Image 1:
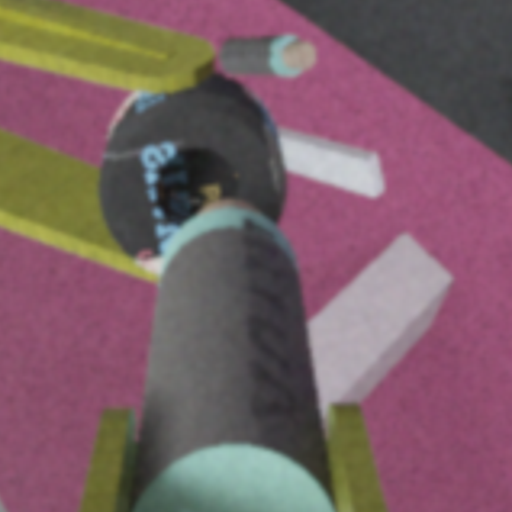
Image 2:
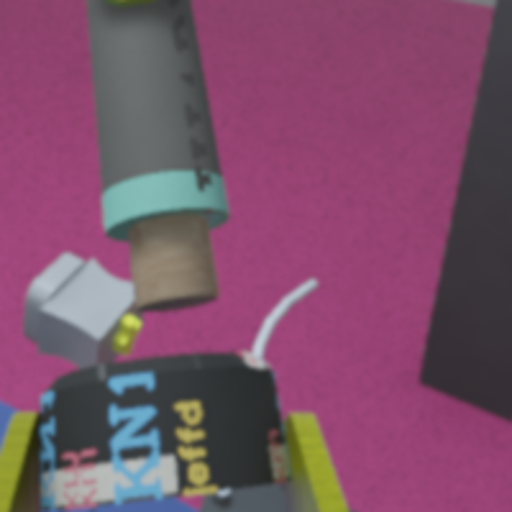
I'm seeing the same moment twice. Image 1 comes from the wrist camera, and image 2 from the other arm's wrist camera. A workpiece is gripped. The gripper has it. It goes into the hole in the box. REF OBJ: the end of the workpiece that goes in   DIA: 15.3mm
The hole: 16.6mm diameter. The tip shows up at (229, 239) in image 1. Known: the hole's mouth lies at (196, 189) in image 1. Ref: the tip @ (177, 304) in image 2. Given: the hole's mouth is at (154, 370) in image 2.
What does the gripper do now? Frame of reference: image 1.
Shift the workpiece 5.9 mm left and 4.9 mm toward the camera. Then guide it straight in.
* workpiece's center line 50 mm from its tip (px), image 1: (231, 430)
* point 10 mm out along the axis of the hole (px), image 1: (196, 214)
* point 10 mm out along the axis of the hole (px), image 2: (149, 302)
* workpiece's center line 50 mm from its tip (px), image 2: (144, 48)
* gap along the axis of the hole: 10.2 mm
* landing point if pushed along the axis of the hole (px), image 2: (185, 371)
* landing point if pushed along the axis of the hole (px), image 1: (227, 212)

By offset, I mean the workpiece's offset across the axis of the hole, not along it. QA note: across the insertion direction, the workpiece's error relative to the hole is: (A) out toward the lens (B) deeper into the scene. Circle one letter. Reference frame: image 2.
B

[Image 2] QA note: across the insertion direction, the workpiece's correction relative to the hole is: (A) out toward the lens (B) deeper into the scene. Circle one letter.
A
